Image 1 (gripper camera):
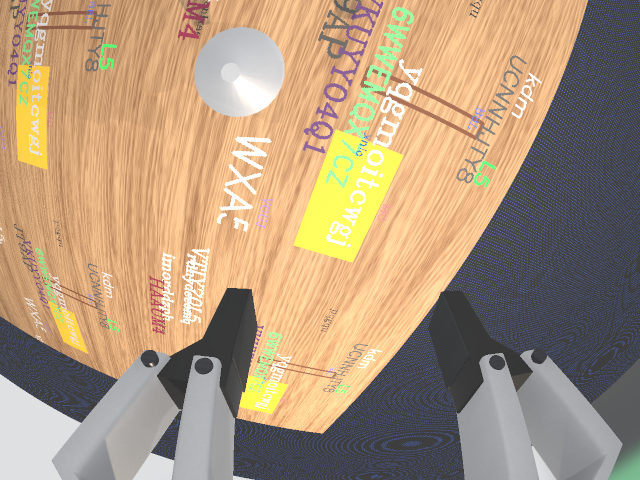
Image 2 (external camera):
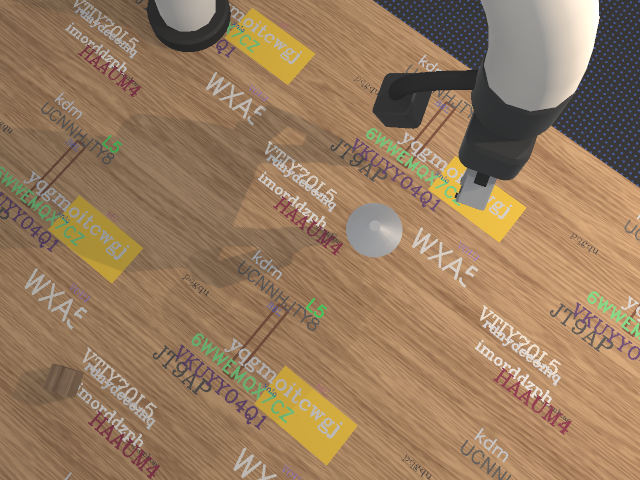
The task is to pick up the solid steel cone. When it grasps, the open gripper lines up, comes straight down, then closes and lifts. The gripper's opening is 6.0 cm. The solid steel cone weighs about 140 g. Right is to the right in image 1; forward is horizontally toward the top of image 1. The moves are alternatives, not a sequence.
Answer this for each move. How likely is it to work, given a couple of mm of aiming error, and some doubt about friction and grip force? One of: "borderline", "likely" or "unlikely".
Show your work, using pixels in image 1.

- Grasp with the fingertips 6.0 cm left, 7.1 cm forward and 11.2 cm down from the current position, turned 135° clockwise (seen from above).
Open fingertips: [202, 112] and [268, 37]
Their height above the table: 1.0 cm
Way in: clear.
The fingers overlap it by 0.6 cm from their tips.
They meet a corner or a slope.
That's too steep for friction to hold.
Answer: unlikely

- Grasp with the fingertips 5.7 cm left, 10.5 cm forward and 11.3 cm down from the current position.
Open fingertips: [187, 25] and [287, 15]
Their height above the table: 0.9 cm
Way in: clear.
Between the pads: nothing. They close 0.6 cm short of it.
Answer: unlikely
